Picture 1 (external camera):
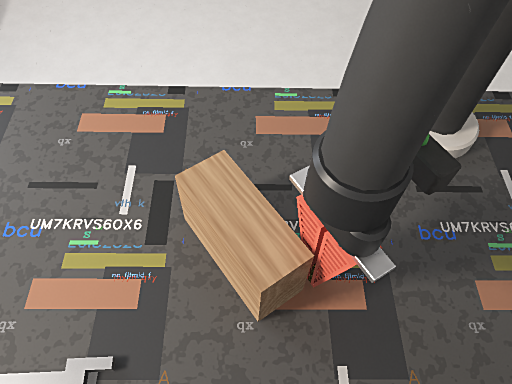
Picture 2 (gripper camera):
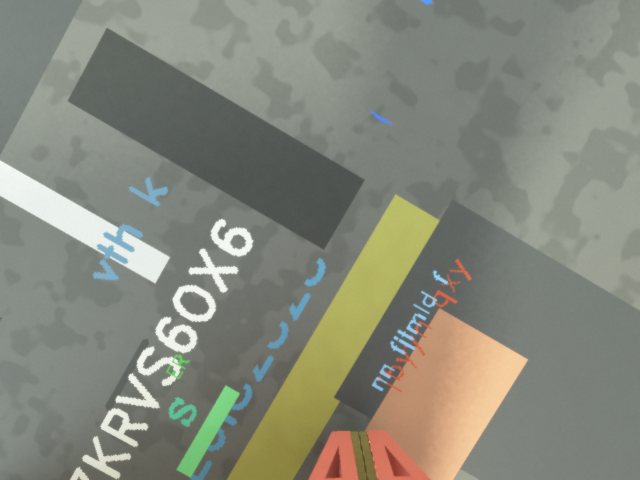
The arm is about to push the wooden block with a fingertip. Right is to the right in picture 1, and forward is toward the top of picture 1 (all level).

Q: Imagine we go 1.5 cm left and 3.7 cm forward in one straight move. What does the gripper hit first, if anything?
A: Nothing
